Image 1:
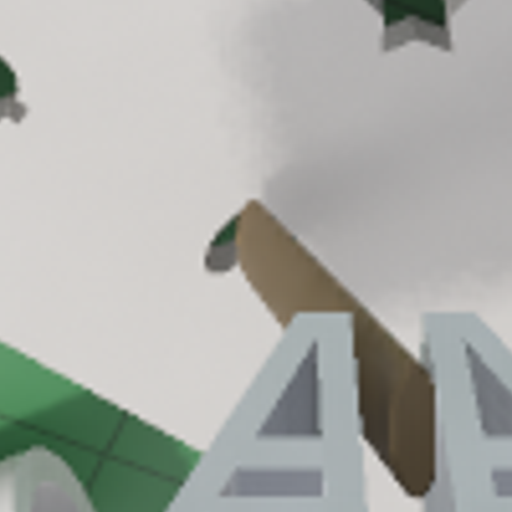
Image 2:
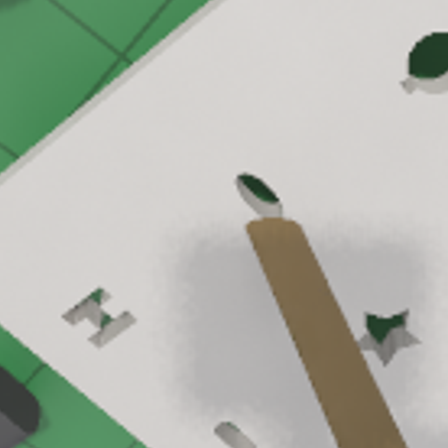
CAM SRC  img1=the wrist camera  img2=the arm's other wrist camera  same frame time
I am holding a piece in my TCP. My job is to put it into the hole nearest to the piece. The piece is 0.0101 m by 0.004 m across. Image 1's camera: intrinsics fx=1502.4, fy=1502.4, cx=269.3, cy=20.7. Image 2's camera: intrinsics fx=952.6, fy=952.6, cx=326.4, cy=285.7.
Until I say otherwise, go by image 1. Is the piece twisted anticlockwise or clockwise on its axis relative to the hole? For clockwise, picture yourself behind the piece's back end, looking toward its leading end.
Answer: anticlockwise
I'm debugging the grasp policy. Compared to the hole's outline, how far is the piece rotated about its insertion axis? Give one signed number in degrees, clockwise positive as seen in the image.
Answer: -34.4°
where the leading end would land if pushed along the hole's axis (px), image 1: (253, 222)
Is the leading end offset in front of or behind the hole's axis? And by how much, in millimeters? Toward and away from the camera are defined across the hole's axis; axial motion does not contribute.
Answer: in front, 3 mm
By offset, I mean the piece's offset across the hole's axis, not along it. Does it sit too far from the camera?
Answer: No.
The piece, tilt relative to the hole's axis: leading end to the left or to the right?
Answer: left
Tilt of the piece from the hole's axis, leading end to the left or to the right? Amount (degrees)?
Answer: left, 10.5 degrees
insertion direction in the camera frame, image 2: [-0.11, -0.51, 0.85]
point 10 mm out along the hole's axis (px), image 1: (232, 287)
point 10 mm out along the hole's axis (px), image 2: (263, 225)
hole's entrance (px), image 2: (260, 197)
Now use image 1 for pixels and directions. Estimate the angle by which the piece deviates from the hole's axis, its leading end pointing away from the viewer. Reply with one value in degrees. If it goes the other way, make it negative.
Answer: 19.1
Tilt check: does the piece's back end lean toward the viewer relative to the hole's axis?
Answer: yes
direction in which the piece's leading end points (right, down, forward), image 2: [-0.34, -0.71, 0.62]
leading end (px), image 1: (253, 241)
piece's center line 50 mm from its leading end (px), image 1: (362, 369)
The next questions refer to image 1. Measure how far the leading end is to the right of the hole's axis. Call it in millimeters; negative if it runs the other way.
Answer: 2
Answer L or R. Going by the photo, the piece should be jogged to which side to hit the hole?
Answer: L
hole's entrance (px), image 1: (234, 241)
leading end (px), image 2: (272, 225)
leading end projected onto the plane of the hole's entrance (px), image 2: (270, 213)
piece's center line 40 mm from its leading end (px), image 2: (362, 423)
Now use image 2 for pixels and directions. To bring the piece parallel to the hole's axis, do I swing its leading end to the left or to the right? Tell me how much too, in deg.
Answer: right, 12.2 degrees
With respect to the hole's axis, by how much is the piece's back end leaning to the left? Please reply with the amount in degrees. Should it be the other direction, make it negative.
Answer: -12.2
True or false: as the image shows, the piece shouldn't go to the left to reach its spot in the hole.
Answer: False
